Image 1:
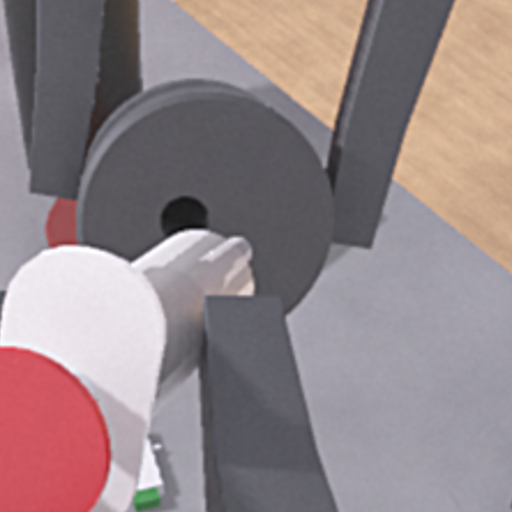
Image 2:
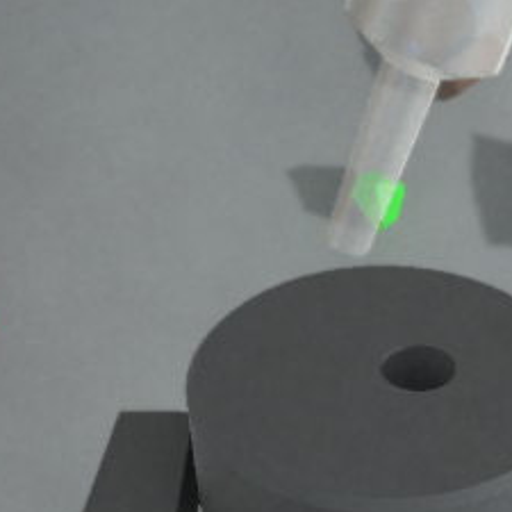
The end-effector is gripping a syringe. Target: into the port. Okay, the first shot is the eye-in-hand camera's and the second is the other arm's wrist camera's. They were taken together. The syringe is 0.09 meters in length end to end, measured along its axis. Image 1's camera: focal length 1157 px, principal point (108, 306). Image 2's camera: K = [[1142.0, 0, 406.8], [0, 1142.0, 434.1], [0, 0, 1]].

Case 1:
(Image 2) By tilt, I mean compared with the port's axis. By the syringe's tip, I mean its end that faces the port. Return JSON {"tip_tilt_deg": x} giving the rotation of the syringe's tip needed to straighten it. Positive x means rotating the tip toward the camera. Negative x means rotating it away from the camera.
{"tip_tilt_deg": -3}
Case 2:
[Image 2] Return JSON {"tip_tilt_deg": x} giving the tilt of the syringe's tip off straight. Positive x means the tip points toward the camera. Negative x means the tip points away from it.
{"tip_tilt_deg": 3}
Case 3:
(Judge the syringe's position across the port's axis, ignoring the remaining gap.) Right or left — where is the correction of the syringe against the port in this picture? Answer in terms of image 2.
Right
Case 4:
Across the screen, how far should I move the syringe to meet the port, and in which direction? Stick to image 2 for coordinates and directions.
8 mm to the right
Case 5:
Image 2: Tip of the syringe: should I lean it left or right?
Right.
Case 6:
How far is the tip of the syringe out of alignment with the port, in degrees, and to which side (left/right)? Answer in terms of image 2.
19 degrees, left
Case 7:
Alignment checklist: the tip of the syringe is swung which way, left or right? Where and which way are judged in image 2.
left
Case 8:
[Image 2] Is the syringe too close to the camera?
No.
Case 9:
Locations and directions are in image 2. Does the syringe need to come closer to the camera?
Yes.
